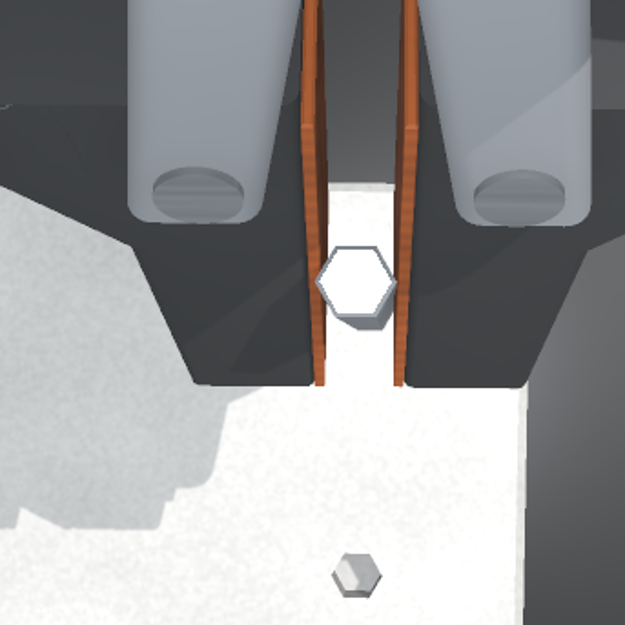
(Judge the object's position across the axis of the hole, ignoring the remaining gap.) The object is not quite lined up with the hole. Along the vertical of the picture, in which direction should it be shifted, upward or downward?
Downward
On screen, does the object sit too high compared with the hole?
Yes
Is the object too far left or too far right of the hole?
right
